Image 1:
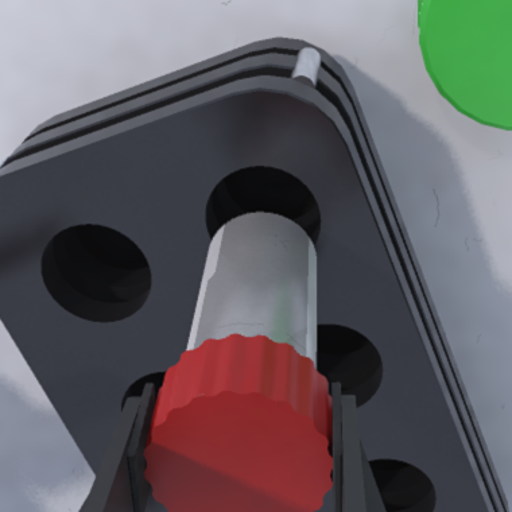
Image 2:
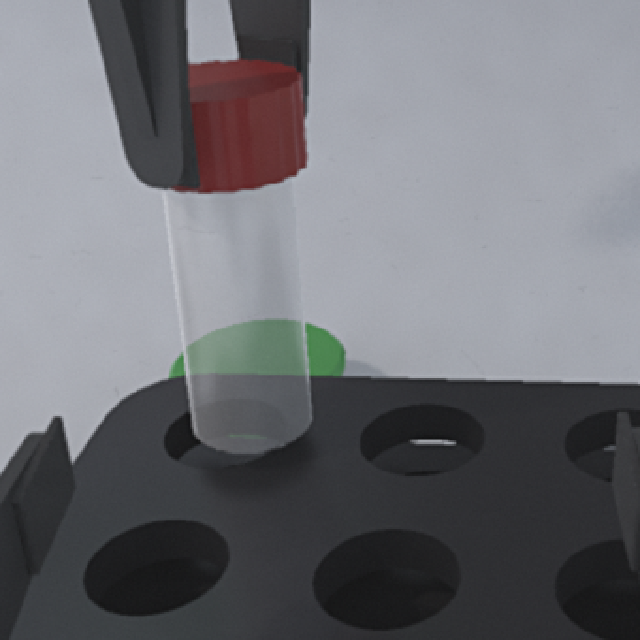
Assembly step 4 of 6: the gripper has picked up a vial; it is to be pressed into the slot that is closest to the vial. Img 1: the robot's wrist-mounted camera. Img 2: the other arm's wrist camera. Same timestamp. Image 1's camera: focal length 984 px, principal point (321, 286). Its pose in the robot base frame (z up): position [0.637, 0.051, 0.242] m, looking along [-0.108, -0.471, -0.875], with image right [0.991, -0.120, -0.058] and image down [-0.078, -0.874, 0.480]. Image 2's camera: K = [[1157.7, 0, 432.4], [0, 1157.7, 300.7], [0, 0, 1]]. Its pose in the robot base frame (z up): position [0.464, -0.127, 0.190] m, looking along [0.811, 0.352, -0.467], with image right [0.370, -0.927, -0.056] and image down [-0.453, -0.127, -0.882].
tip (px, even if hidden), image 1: (262, 259)
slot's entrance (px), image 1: (262, 220)
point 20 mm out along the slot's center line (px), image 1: (249, 269)
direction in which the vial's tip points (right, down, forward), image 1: [0.00, -0.48, 0.88]
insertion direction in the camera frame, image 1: [0.06, -0.48, 0.88]
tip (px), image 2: (253, 425)
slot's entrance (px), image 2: (225, 432)
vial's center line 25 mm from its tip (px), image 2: (239, 295)
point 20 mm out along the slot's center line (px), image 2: (209, 334)
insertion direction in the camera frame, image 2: [0.06, 0.88, 0.47]
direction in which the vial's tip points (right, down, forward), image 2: [0.03, 0.91, 0.42]
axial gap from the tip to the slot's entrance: 3.2 mm
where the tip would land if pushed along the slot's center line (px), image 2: (256, 440)
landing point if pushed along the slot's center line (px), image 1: (264, 252)
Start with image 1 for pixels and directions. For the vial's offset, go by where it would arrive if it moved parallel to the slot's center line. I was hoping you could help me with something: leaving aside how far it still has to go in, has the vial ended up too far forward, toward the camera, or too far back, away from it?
back
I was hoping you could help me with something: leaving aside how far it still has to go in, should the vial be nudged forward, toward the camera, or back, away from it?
forward
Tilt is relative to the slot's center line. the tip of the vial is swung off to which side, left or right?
left
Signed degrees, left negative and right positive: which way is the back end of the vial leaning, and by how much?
+3.3°
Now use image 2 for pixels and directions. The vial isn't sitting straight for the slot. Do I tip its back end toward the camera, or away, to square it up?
Toward
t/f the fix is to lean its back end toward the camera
true
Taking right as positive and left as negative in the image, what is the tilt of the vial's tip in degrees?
-2.4°
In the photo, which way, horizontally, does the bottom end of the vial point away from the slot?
Left
